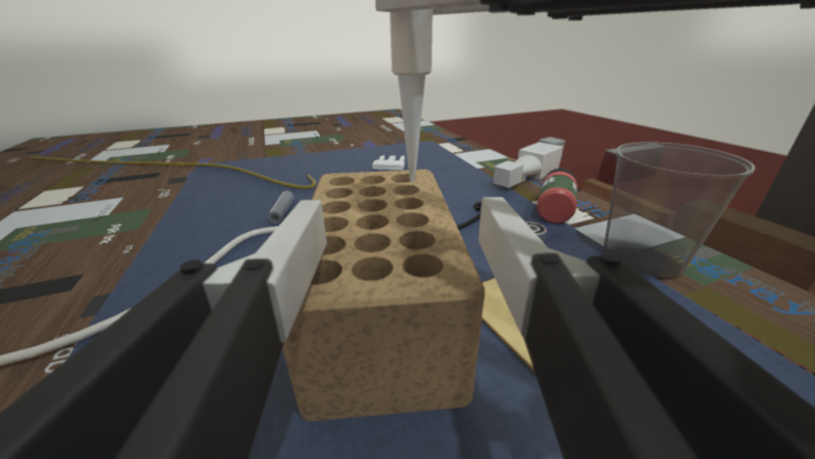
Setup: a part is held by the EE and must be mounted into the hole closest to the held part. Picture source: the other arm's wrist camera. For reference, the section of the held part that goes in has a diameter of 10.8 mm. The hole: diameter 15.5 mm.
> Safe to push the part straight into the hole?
Yes. It's lined up and straight, so slide it straight in.
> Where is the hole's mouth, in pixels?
[412, 219]
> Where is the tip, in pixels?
[412, 180]
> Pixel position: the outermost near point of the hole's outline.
[412, 227]
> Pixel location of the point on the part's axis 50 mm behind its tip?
[411, 53]
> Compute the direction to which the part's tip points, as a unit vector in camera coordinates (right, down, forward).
[0.01, 0.88, 0.48]
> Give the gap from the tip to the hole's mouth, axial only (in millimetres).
19.7 mm
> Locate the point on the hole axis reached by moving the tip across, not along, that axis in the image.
[412, 180]
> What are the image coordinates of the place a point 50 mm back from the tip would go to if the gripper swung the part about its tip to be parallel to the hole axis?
[411, 53]
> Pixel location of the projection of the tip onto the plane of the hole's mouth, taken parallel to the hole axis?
[412, 219]
